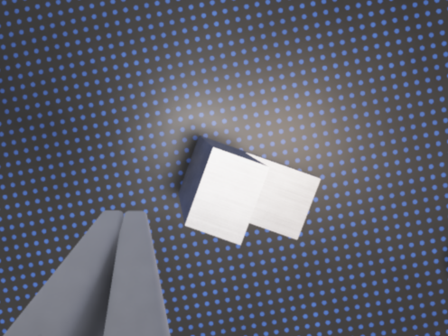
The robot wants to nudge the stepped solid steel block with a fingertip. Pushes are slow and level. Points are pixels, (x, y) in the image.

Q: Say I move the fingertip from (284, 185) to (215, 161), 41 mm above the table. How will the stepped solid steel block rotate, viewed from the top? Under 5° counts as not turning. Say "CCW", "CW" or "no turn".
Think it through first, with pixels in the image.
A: In the image, it goes mostly left.
The center of mass is at (229, 185). Projected to the push's height, it's at (234, 191).
The push's line passes above the center of mass.
Pushing left, above the center of mass, turns it counterclockwise.
Answer: CCW
